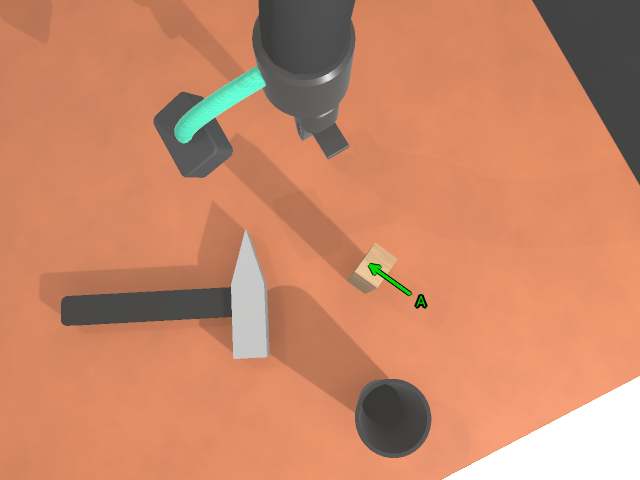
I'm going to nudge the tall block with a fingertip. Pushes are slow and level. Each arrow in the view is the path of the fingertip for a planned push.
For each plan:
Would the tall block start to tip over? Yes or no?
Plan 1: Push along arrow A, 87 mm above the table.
Yes
